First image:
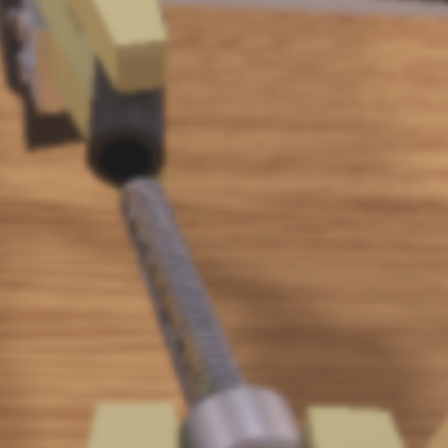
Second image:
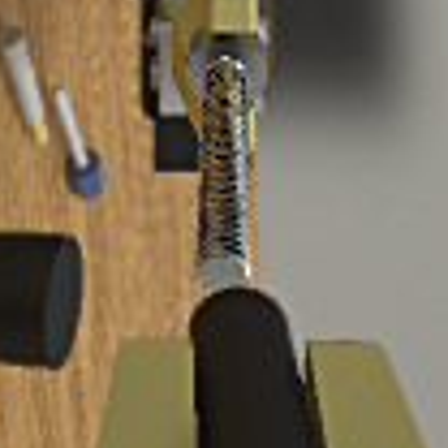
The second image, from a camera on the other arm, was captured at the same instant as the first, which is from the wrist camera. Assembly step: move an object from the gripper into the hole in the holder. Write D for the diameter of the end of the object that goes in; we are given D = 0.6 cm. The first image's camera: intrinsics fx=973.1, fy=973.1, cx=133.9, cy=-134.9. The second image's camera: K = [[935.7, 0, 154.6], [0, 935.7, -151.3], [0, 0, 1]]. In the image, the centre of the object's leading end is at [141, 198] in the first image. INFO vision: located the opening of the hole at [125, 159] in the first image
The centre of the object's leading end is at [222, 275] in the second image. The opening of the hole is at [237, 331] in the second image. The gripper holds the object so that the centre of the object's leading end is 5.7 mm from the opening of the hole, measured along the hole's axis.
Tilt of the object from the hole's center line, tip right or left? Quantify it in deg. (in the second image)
Left, 7 deg
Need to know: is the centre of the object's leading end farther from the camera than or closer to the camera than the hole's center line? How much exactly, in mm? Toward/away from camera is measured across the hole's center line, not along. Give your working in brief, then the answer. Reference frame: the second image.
The second image: tip at [222, 275], hole at [237, 331]
The first image: tip at [141, 198], hole at [125, 159]
Let g be the gap along the axis, d the offset away from the second image's camera, and s the offset to the right in the second image
s ≈ -0.7 mm
In the second image it looks 5.3 mm out along the axis: 0.6 g - 0.8 d = 5.3
In the first image it looks 2.2 mm across the axis (right is positive): -0.99 d + 0.11 s = 2.2
Solving: g = 5.8 mm, d = -2.3 mm
Answer: Closer, 2.3 mm
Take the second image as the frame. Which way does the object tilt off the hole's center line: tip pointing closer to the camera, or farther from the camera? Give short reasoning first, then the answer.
Tip at [222, 275]
30 mm back along its center line: [225, 94]
If it were straight, that would be at [204, 142]
The difference has a component of 48.0 px closer to the camera
At about 6.92 px/mm, that's 48.0 / 6.92 = 6.9 mm
Its back end leans asin(6.9 / 30) = 13° that way, so its tip points farther from the camera
Answer: Farther
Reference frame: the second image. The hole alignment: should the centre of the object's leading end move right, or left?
Right
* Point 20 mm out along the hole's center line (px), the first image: [118, 285]
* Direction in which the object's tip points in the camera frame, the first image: [-0.22, -0.30, 0.93]
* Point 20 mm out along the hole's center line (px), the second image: [221, 220]
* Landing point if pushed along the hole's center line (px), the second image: [227, 311]
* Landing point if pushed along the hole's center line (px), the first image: [142, 166]
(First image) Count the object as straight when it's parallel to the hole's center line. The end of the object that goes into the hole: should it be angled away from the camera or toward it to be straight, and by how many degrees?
Toward the camera, 6°
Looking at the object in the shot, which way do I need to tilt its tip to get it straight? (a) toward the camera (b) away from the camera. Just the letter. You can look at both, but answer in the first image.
a
